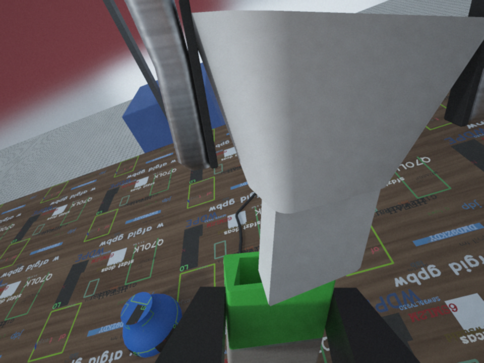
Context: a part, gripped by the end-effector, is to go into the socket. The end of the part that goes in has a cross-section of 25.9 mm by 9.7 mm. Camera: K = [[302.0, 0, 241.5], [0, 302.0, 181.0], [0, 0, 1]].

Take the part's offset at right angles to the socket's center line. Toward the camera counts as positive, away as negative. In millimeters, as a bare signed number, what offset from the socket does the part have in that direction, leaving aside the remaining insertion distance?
9.2
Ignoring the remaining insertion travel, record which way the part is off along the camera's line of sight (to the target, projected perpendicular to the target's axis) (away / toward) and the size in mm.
Toward, 9.2 mm
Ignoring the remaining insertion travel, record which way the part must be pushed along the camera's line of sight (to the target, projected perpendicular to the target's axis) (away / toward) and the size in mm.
Away, 9.2 mm
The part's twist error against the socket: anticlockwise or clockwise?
The twist error is anticlockwise.
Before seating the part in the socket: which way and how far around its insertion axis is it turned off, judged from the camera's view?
counterclockwise 18°
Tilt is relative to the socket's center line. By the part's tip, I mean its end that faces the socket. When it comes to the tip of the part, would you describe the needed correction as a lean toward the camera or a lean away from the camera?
Away
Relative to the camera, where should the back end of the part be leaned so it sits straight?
Toward the camera
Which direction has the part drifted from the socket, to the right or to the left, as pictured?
It has drifted to the right.
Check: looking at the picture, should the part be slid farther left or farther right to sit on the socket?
Farther left
